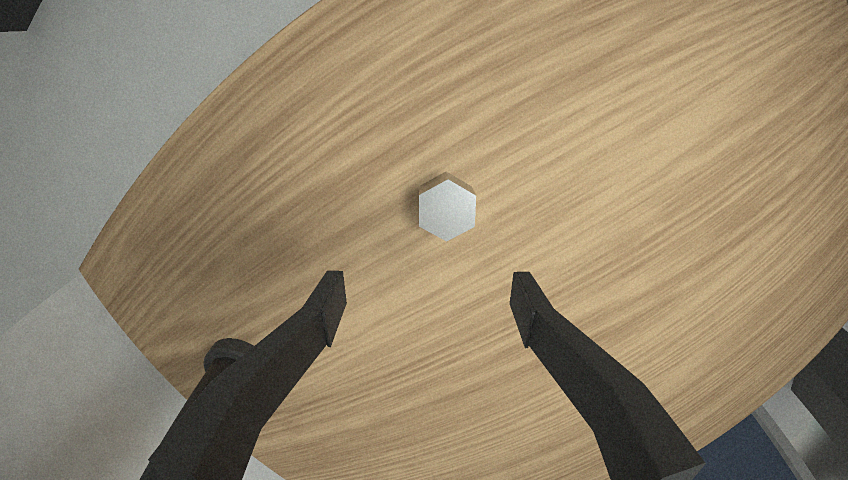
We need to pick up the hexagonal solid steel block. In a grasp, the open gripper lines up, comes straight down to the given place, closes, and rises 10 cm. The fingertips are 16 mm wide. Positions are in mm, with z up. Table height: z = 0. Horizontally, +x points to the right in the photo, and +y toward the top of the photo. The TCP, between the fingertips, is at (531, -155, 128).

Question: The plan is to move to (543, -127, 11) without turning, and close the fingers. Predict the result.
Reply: It slips out as the fingers close.
